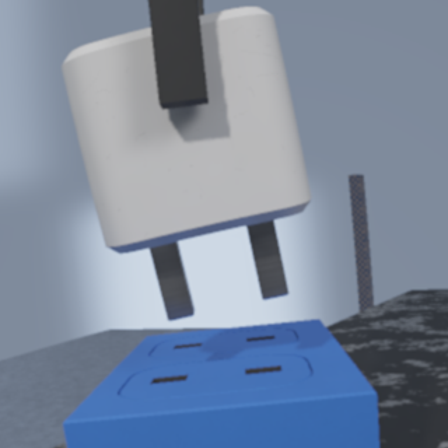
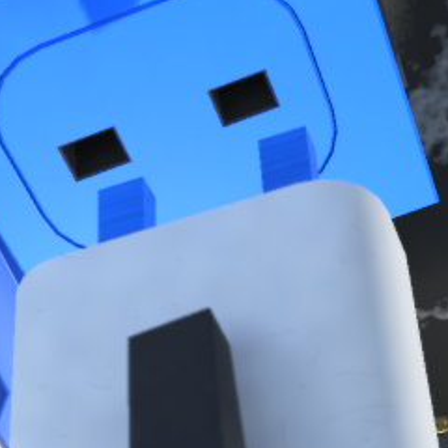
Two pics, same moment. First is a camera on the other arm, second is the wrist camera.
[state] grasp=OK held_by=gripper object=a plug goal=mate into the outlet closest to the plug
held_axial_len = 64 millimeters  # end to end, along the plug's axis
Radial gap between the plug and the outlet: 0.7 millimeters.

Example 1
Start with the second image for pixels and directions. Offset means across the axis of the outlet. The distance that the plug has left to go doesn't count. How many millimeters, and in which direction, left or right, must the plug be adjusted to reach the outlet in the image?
4 mm, left
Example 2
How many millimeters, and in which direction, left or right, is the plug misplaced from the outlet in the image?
4 mm, right
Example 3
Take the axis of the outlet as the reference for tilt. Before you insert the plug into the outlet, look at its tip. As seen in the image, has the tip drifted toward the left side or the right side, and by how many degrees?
The right side, 4 degrees
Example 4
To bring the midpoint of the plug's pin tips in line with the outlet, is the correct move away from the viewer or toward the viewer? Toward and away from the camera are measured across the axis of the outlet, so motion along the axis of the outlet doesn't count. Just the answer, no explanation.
away
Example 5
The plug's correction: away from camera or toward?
Away from the camera.
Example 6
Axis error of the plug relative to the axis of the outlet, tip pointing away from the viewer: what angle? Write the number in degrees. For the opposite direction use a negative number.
-10
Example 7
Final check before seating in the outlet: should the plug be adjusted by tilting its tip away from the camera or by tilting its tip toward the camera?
It should be adjusted by tilting its tip 10° away from the camera.
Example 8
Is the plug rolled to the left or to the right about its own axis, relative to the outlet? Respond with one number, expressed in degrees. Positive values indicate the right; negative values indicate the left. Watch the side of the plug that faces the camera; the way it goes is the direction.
-1
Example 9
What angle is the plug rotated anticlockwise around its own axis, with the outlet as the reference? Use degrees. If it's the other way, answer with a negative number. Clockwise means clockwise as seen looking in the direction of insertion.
1
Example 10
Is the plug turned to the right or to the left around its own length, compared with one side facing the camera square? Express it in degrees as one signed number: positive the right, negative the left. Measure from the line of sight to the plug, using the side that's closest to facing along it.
-19
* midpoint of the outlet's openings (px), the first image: (216, 374)
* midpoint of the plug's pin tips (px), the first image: (228, 306)
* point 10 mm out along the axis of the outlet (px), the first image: (211, 332)
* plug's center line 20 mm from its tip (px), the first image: (208, 222)
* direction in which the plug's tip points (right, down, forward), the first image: [0.20, 0.91, 0.37]
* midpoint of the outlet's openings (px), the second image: (168, 126)
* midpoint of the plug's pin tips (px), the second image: (205, 166)
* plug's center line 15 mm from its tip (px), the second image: (211, 251)
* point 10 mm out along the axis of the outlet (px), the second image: (174, 166)
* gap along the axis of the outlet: 15 mm
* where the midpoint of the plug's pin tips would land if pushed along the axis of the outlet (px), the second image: (194, 105)
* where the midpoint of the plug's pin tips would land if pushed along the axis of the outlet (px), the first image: (235, 371)
